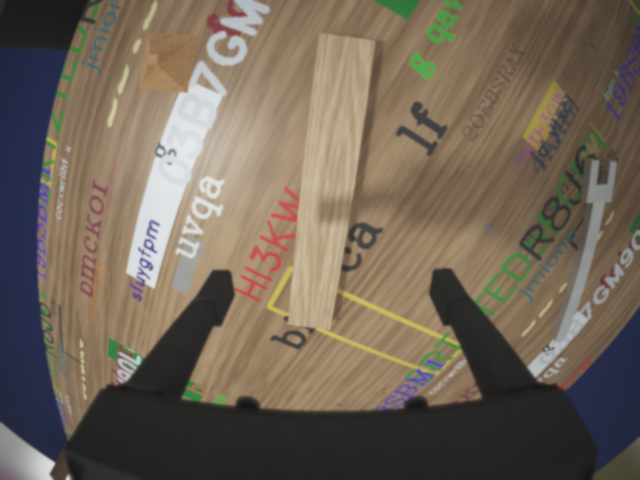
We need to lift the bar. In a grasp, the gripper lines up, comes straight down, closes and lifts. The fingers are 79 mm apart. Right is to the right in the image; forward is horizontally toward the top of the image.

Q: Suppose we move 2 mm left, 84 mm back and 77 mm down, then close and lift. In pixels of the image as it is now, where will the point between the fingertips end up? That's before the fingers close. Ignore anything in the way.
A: (326, 325)

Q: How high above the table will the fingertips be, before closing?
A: 9 mm

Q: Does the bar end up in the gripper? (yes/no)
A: yes

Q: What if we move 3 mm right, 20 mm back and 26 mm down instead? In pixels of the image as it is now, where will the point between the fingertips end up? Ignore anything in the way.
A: (338, 290)

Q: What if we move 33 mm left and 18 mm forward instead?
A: (244, 240)

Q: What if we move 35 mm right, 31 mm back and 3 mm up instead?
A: (409, 346)

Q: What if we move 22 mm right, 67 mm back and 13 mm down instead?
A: (368, 375)

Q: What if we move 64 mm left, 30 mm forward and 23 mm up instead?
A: (133, 234)

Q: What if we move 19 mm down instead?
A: (331, 261)

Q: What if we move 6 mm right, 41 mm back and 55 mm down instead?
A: (339, 293)

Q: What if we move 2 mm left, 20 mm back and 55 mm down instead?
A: (328, 262)
